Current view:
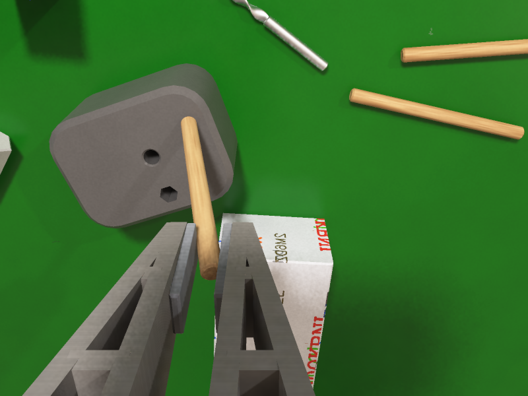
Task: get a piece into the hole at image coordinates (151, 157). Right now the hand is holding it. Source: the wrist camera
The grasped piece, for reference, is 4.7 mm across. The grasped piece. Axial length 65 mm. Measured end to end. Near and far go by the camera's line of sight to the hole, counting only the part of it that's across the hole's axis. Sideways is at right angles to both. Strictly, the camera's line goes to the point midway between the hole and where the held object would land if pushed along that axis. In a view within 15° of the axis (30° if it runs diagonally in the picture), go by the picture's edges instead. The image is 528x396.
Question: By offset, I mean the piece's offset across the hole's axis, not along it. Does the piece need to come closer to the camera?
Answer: No.
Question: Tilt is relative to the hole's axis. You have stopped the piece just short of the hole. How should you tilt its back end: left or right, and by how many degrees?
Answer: Left, 14°
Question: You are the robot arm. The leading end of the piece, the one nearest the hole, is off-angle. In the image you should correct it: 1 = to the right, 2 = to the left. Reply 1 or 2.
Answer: 1
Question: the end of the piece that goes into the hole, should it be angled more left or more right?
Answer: right
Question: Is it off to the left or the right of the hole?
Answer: right
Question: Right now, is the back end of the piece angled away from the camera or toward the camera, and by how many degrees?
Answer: Away from the camera, 2 degrees
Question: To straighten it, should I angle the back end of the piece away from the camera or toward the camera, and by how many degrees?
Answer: Toward the camera, 2 degrees
